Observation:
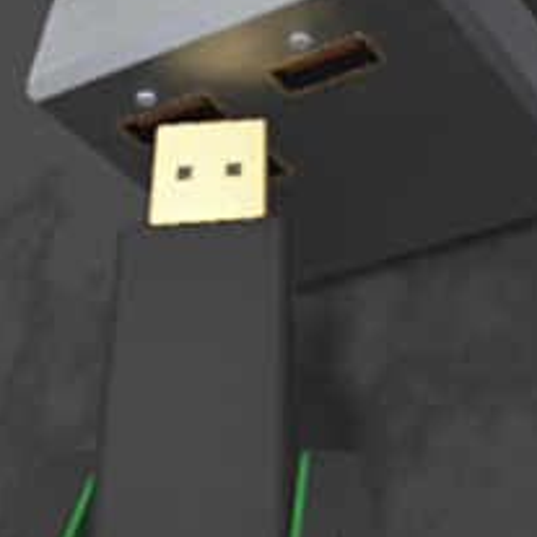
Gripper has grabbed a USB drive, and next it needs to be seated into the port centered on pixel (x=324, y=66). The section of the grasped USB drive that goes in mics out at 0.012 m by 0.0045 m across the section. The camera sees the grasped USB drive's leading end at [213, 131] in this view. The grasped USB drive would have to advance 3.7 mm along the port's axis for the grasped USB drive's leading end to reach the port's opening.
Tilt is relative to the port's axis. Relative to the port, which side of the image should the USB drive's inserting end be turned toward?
Right
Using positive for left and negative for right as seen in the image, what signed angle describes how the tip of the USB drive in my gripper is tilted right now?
5°
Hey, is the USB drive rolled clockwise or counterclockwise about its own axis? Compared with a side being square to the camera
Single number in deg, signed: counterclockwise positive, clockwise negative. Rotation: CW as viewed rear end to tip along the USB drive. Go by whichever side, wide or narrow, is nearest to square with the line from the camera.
7
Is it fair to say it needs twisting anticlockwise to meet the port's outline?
Yes
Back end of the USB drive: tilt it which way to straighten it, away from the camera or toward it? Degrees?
Toward the camera, 7°
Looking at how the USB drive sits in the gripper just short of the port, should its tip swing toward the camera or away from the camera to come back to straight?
Its tip should swing 7° away from the camera.
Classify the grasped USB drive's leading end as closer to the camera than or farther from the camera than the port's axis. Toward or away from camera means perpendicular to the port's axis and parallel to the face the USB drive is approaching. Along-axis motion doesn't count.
Farther
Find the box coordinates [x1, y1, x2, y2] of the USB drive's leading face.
[157, 118, 268, 144]
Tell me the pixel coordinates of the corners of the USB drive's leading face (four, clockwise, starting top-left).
[157, 125], [265, 118], [268, 137], [163, 144]
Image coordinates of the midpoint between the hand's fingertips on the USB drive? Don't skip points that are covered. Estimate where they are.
[204, 478]
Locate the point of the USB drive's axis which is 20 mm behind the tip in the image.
[205, 318]
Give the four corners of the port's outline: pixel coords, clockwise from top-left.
[267, 71], [361, 37], [382, 60], [290, 93]
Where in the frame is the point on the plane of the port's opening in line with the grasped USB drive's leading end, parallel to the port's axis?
[217, 103]
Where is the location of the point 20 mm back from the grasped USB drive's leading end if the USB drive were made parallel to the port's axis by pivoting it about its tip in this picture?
[187, 308]
